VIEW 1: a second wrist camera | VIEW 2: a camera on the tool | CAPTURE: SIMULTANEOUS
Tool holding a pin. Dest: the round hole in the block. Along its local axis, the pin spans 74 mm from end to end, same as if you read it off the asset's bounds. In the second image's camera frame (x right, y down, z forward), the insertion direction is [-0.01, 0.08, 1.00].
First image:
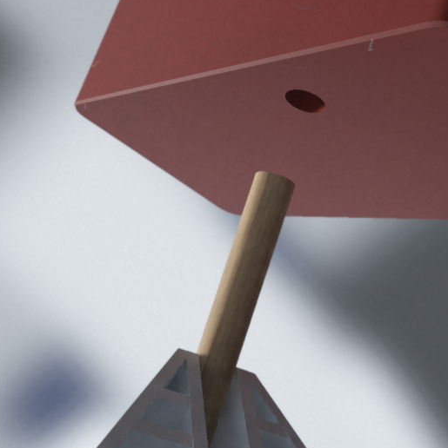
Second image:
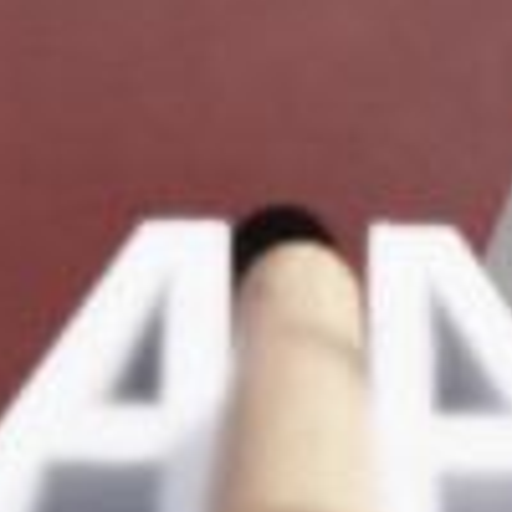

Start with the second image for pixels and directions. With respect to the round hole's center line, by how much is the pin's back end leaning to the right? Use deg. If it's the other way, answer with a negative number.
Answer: -4
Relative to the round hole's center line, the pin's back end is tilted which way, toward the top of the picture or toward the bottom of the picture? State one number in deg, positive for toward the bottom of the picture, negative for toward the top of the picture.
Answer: -4
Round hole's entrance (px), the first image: (305, 101)
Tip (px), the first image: (275, 179)
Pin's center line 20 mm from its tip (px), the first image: (231, 312)
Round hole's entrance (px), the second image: (282, 262)
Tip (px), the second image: (298, 306)
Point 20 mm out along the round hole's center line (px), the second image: (308, 334)
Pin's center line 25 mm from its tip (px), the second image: (297, 374)
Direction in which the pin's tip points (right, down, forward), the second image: [0.06, 0.14, 0.99]
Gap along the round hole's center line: 12.7 mm
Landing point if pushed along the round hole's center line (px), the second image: (282, 262)
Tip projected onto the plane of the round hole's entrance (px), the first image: (305, 101)
